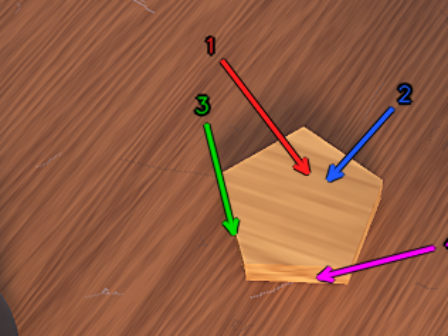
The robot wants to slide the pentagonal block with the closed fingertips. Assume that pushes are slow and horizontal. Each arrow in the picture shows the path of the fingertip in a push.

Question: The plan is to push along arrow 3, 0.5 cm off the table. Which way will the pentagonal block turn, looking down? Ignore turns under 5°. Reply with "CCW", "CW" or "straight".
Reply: CCW
